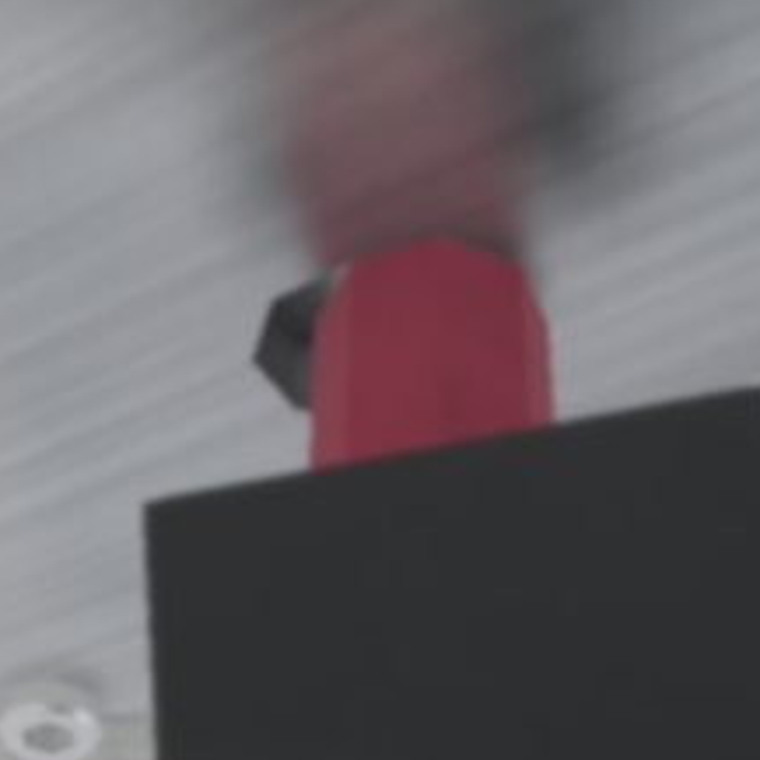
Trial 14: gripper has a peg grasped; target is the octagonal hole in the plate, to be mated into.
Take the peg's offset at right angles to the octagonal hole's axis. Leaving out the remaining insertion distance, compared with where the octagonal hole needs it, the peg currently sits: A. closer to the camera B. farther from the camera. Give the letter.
A
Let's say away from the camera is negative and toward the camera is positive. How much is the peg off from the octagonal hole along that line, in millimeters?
+1.7 mm
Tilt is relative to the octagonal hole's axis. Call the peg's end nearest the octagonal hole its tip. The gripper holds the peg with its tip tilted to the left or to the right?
The tip is tilted to the right.
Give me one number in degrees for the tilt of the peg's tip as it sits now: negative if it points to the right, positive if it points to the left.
-4°
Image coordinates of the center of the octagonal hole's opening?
(364, 346)
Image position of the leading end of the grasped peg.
(431, 323)
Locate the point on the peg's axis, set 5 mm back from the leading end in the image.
(431, 394)
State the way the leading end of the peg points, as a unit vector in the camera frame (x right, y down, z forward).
[0.14, -0.74, 0.66]
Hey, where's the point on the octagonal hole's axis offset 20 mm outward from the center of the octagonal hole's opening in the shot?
(386, 666)
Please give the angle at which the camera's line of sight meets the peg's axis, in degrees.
43 deg
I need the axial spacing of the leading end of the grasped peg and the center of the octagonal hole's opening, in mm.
0.5 mm
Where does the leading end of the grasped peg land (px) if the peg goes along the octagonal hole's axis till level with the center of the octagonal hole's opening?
(430, 316)
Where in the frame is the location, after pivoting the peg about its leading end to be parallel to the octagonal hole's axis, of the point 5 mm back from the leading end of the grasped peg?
(438, 396)
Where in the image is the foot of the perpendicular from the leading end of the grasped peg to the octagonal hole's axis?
(365, 354)
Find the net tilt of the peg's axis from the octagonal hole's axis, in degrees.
4 deg
